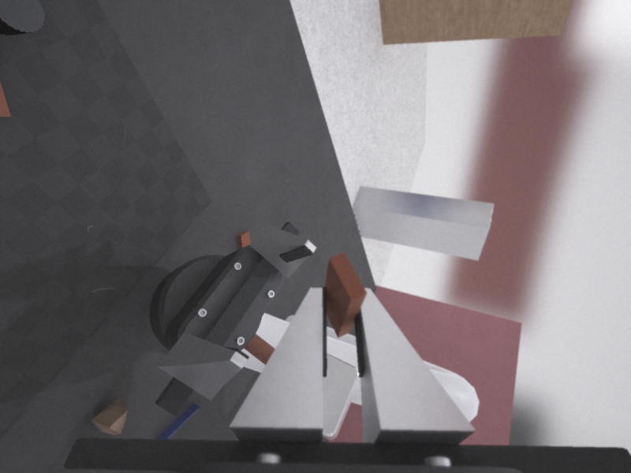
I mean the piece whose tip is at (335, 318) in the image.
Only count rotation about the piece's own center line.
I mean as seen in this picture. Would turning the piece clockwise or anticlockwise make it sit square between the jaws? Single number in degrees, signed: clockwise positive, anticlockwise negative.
25
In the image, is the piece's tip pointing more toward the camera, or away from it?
Away
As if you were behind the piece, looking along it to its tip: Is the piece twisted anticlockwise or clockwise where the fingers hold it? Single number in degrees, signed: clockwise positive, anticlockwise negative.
-25
